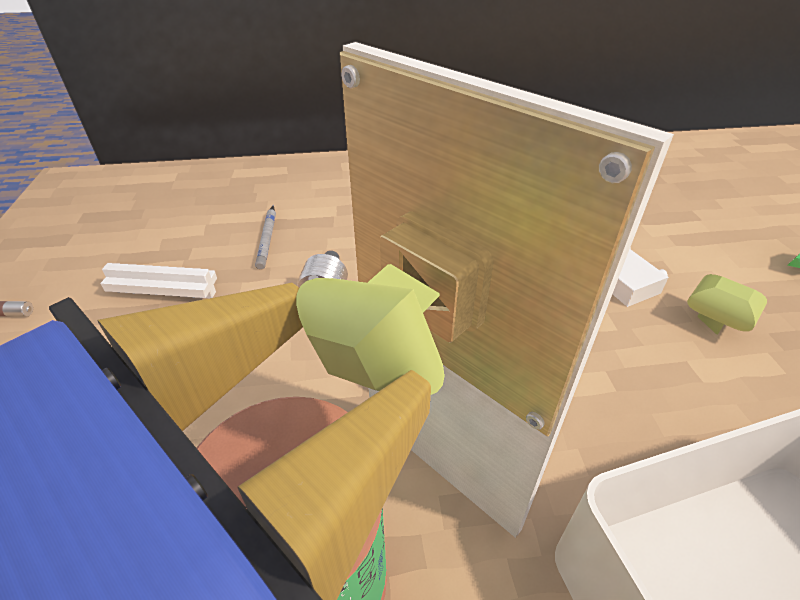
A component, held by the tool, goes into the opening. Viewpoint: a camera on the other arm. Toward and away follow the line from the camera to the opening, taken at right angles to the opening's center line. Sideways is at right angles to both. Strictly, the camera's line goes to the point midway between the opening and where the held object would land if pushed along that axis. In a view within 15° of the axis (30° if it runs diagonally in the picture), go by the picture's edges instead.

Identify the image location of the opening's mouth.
(415, 290)
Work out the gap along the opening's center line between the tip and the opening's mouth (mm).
5.6 mm
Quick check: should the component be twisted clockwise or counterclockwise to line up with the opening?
clockwise
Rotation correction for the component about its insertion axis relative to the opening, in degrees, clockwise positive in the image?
+21.8
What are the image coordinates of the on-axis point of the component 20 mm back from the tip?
(369, 332)
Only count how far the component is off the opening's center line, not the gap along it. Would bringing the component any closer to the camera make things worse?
Yes
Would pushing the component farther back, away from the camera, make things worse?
No
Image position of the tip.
(413, 289)
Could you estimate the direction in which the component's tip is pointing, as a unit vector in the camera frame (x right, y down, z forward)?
[0.60, -0.58, 0.56]
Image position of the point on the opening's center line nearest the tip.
(403, 299)
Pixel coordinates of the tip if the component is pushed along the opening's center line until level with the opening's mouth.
(425, 280)
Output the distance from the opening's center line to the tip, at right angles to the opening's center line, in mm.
7.4 mm
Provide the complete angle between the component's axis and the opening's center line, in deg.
7.1 deg
